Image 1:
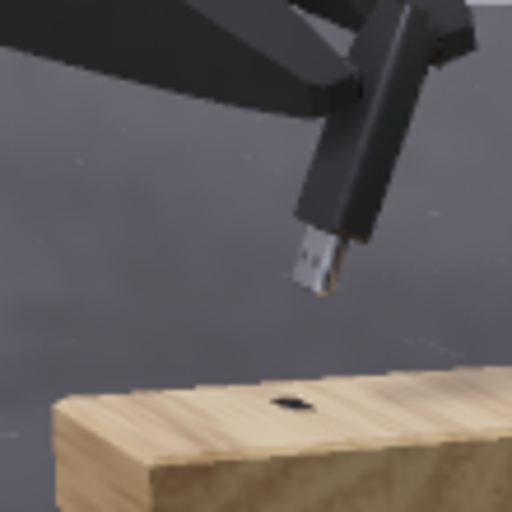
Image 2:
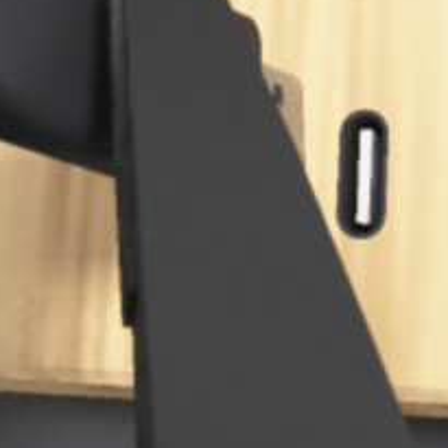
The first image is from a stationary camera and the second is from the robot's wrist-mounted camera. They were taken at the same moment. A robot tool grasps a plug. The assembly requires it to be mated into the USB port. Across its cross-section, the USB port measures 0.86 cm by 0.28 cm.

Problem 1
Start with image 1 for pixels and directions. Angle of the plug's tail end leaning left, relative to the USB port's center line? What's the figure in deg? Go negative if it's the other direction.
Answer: -20

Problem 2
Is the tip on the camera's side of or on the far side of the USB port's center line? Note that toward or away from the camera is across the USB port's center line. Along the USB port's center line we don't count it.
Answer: Far side

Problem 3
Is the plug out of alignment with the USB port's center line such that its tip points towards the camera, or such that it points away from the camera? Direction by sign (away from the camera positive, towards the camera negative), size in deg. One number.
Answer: -6

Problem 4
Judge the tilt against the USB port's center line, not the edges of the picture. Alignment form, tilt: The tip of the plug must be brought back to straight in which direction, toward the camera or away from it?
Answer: The tip must be brought back 6° away from the camera.

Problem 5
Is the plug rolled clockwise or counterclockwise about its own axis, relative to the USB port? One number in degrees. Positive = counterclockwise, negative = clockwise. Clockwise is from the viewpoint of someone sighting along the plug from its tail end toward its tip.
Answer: 6

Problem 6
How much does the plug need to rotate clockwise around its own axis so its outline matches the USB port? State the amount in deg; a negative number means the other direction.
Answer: 6

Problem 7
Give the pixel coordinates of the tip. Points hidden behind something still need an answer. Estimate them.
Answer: (310, 289)

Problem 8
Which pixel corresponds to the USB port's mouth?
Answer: (293, 404)

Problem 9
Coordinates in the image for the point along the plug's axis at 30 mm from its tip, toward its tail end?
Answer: (395, 40)

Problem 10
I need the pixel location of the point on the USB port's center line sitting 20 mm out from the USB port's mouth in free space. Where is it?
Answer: (290, 230)

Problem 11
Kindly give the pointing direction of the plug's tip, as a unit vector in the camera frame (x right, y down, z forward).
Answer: [-0.33, 0.94, 0.01]

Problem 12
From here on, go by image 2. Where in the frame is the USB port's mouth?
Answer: (362, 173)

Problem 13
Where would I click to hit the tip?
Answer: (290, 136)

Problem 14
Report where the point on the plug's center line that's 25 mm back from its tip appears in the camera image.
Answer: (48, 42)

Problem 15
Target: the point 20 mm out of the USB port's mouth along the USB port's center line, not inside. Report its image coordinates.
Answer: (302, 111)

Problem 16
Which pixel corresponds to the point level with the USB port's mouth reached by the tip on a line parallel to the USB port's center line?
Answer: (330, 175)

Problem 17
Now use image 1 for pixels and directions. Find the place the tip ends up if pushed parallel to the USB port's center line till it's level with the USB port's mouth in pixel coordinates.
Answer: (312, 402)
